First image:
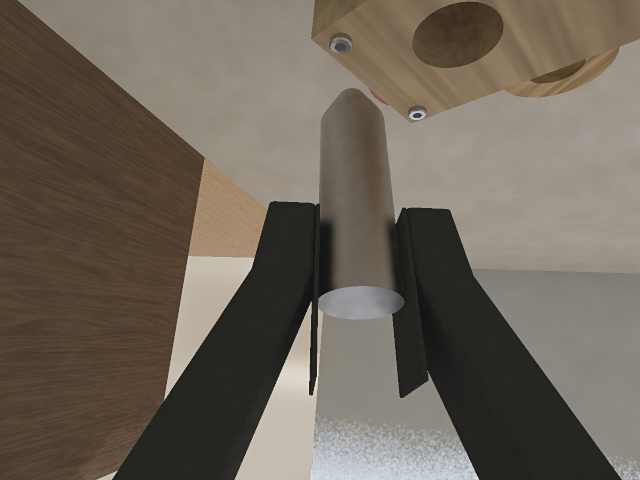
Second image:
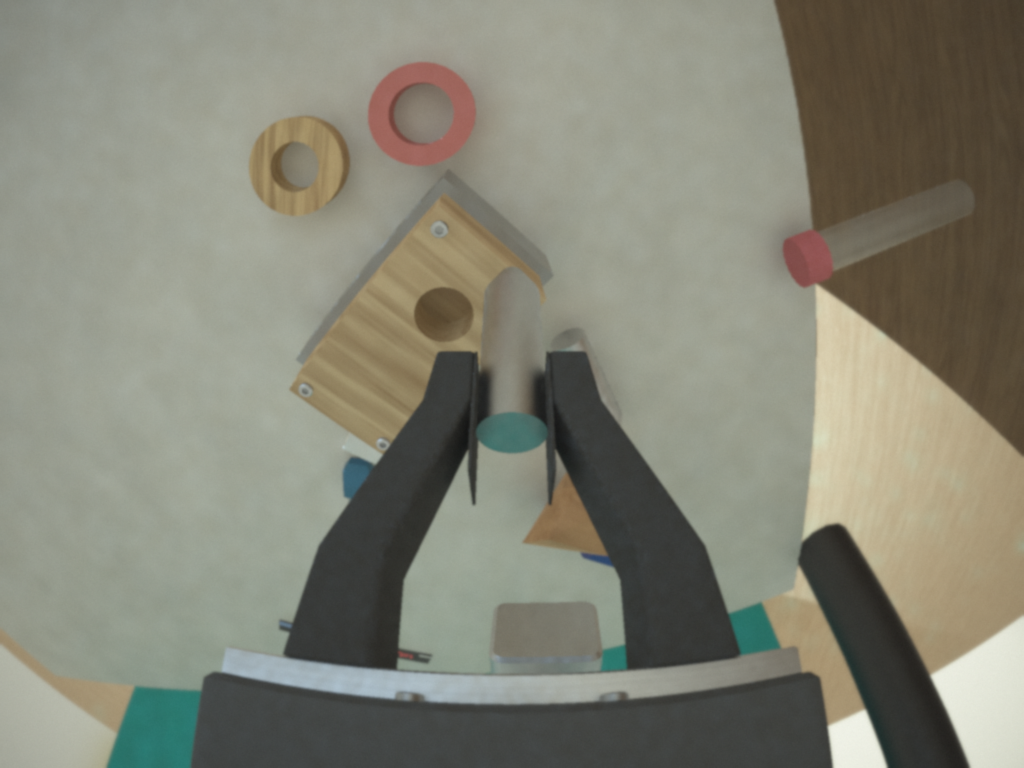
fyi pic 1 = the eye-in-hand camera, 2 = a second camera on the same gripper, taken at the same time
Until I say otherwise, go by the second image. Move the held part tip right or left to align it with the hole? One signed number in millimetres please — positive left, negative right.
+22.3

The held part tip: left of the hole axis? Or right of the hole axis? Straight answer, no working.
right

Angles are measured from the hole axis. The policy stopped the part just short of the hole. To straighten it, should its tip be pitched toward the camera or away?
Its tip should be pitched away from the camera.

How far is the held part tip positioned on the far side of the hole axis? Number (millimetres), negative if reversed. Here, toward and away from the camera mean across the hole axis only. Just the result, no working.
-18.4

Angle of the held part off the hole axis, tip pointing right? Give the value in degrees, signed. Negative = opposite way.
+1
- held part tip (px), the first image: (351, 100)
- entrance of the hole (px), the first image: (456, 38)
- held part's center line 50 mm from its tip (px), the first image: (357, 252)
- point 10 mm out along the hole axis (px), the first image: (456, 73)
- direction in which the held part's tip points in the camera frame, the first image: [0.02, -0.85, 0.53]
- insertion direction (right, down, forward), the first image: [0.08, -0.97, 0.24]
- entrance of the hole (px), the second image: (443, 315)
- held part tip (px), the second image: (511, 276)
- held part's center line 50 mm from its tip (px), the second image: (511, 396)
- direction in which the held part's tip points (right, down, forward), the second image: [0.00, -0.75, 0.66]
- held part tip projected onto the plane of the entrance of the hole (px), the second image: (510, 268)
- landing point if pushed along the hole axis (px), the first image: (352, 74)
